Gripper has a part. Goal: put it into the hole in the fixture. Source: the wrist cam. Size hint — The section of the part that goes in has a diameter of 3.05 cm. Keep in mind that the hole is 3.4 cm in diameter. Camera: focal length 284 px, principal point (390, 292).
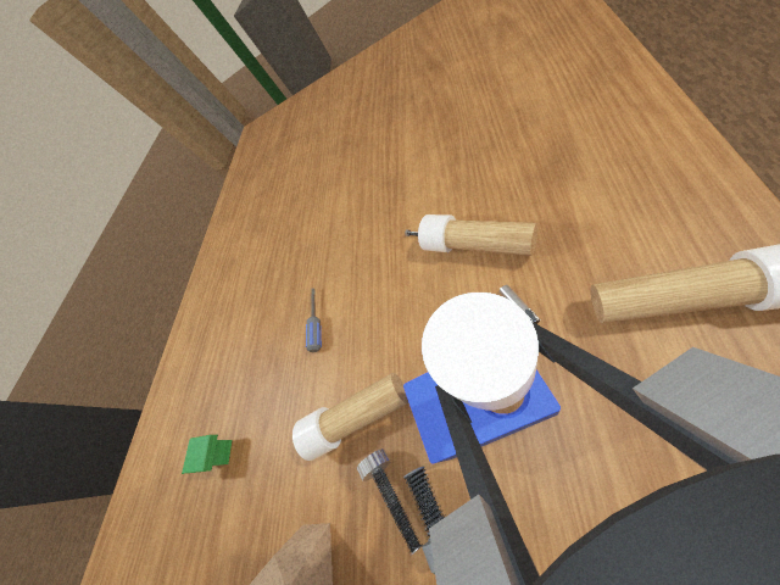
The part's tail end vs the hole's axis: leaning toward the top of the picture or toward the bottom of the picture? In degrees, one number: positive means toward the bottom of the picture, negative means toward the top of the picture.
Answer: -1

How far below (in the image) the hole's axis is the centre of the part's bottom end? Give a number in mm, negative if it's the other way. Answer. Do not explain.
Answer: 1

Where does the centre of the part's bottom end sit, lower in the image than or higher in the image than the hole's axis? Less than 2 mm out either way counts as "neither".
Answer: neither
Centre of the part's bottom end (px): (500, 389)
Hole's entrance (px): (500, 389)
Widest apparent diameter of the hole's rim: 53 px
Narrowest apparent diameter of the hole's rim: 47 px
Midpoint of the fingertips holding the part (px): (486, 361)
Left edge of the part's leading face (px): (477, 391)
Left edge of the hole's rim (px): (476, 391)
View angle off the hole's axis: 10 degrees
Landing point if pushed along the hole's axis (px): (502, 391)
